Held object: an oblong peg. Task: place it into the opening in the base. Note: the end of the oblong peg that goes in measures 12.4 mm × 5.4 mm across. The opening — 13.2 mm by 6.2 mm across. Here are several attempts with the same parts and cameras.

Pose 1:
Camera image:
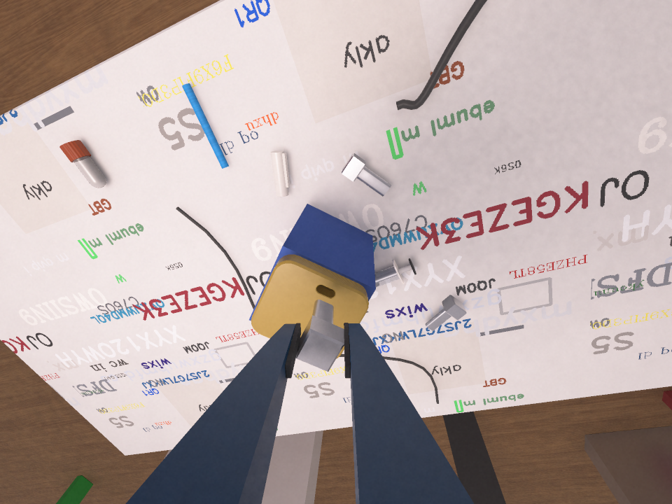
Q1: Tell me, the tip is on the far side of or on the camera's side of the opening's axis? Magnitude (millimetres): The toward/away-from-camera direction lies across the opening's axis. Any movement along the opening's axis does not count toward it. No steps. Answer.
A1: 0 mm

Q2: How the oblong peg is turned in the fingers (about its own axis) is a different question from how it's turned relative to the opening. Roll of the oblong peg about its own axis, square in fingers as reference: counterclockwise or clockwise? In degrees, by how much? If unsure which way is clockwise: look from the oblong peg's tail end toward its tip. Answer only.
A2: Clockwise, 27°

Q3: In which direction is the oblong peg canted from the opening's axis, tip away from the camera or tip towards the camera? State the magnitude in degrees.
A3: 0°
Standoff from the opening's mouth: 19 mm

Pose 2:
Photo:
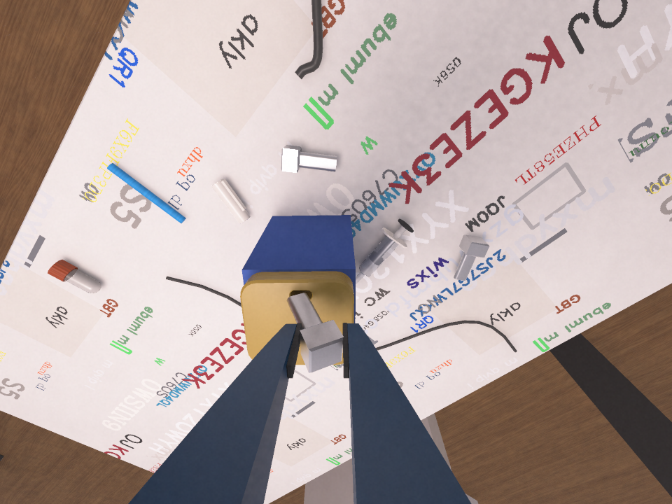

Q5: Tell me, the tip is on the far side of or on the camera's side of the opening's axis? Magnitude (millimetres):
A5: 0 mm

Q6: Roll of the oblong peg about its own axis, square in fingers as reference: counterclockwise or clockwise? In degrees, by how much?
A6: Clockwise, 4°

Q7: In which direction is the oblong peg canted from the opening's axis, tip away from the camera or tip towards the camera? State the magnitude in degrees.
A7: Towards, 8°
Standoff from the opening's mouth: 5 mm

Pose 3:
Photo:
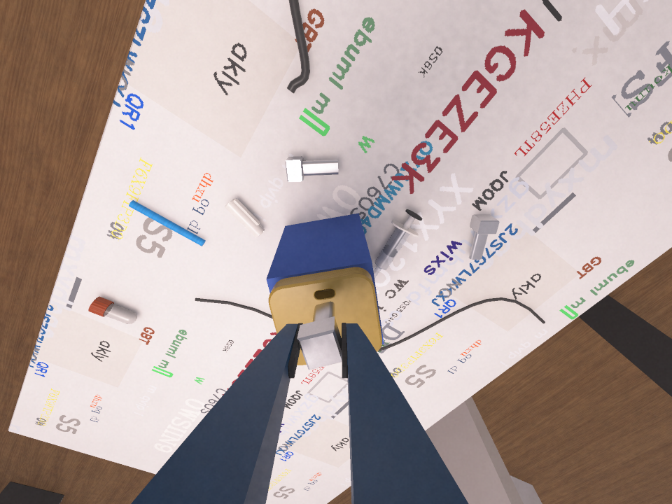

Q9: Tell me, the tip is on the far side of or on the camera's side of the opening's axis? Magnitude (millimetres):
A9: Far side, 3 mm

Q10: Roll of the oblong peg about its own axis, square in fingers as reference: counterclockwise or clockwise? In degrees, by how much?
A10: Counterclockwise, 15°

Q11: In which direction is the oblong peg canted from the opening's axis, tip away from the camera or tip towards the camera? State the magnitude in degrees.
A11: Away, 1°
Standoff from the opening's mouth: 11 mm

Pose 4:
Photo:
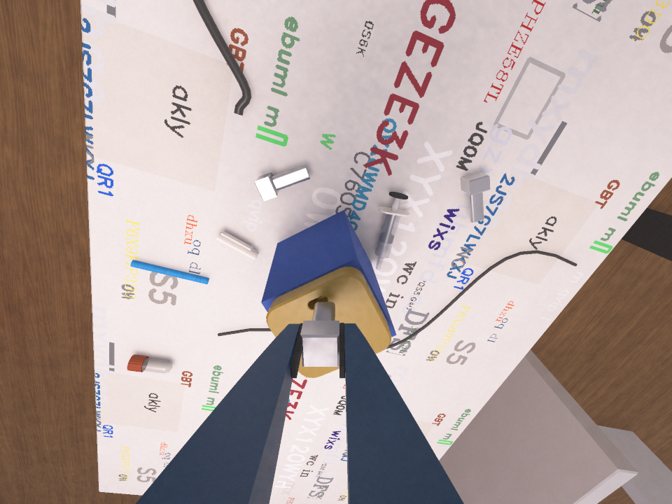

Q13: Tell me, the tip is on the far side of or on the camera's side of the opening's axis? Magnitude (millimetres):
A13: Camera's side, 2 mm

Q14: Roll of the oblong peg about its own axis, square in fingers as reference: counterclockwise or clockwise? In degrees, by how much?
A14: 0°

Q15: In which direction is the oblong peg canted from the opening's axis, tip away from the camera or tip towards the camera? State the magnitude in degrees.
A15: 0°
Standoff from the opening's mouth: 7 mm

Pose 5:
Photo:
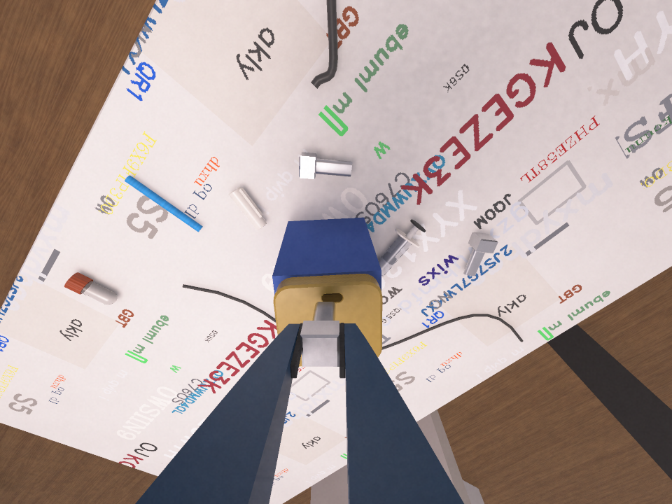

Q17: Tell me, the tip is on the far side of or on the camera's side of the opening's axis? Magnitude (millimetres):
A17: 0 mm

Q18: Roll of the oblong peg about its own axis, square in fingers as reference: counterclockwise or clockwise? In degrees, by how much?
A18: 0°

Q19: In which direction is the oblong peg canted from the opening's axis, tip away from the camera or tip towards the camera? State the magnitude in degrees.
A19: 0°
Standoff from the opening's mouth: 8 mm
